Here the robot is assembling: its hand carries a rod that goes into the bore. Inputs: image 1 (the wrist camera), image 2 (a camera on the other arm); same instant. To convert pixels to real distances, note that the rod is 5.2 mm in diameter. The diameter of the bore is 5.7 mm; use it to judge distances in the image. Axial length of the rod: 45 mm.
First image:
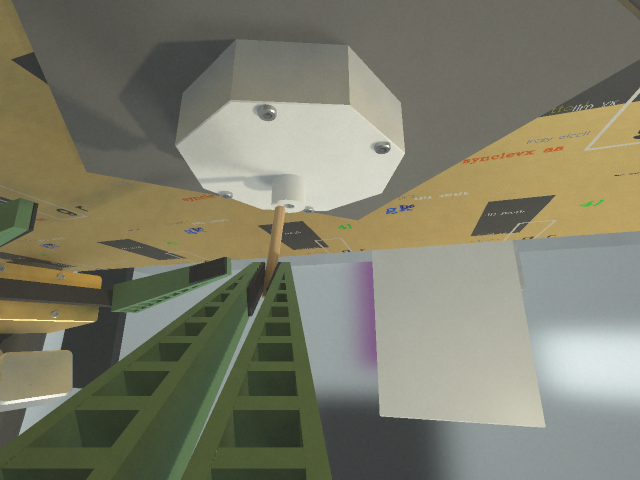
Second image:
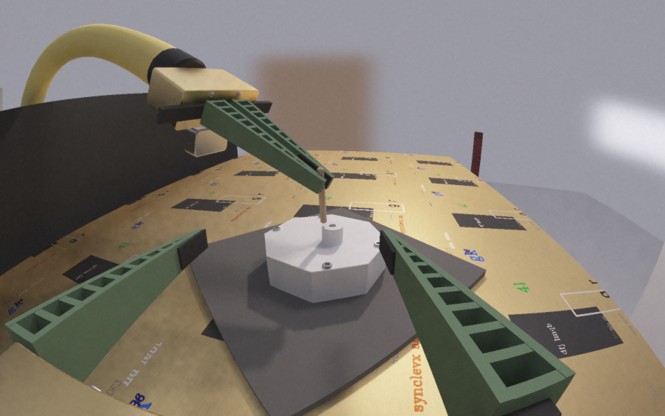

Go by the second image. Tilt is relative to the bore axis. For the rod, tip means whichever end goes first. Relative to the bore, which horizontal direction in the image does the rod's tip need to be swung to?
Left
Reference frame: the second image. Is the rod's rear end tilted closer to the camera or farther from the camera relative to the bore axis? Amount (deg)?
closer, 5 degrees
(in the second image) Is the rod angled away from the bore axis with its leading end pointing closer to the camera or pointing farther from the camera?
farther
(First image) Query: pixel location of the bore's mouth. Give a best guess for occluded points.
[288, 206]
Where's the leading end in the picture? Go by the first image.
[280, 207]
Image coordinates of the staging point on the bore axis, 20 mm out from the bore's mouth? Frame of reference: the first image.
[287, 244]
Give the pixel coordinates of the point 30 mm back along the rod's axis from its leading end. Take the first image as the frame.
[271, 267]
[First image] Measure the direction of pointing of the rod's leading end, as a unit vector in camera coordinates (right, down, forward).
[0.10, -0.95, 0.28]
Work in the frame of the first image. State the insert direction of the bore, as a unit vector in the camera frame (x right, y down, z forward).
[0.00, -0.96, 0.28]
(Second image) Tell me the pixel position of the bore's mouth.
[332, 225]
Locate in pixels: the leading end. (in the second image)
[323, 222]
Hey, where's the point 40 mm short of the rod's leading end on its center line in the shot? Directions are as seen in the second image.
[320, 174]
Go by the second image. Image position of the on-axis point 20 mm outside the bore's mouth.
[332, 201]
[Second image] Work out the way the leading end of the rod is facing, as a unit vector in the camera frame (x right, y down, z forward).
[0.05, 0.90, 0.43]
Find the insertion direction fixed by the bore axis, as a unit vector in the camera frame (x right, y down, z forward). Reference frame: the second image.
[0.01, 0.93, 0.36]
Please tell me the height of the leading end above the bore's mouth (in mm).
2.7 mm
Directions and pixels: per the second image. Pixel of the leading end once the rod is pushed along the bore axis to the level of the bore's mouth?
[323, 225]
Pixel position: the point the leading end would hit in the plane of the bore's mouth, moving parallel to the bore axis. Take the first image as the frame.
[280, 201]
